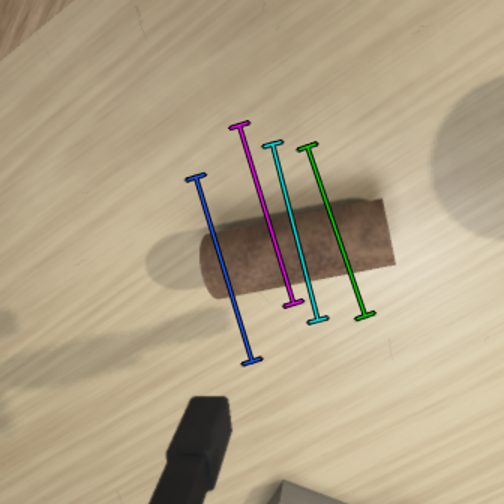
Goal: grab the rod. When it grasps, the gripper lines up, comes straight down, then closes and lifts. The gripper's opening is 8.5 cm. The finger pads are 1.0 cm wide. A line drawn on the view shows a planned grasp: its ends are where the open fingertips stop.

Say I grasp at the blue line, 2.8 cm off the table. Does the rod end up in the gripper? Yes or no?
No
